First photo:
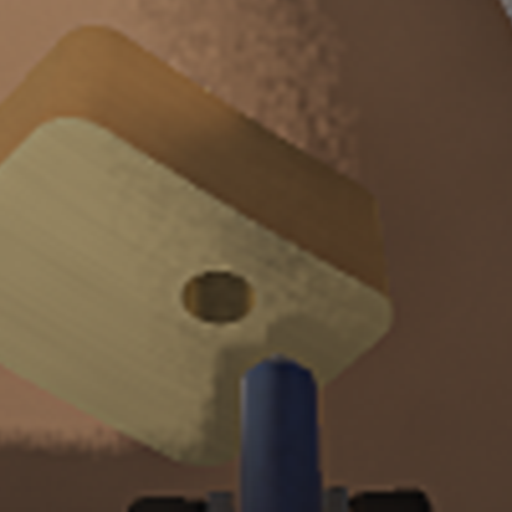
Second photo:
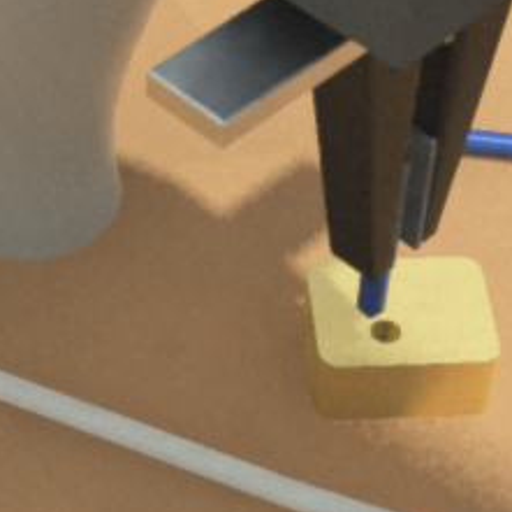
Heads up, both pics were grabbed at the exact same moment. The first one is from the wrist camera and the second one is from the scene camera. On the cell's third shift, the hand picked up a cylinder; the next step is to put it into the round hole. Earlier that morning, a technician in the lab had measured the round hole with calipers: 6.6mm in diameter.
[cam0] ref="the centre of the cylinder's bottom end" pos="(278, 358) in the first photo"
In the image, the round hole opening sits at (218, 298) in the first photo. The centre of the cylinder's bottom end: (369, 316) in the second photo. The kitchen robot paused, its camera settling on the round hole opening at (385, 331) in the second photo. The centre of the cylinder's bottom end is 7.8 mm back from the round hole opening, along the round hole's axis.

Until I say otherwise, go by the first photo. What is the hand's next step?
Move the cylinder 5.2 mm left and 0.6 mm toward the camera. Then guide it straight in.
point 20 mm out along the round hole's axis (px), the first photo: (210, 447)
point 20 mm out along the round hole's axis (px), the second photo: (395, 266)
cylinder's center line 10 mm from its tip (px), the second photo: (374, 283)
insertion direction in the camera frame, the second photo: [-0.03, 0.70, 0.71]
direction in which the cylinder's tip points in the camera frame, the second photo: [-0.02, 0.70, 0.72]
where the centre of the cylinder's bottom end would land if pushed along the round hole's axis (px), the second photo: (365, 341)
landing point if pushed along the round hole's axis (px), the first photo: (277, 303)
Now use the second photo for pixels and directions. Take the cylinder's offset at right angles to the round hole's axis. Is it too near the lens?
Yes
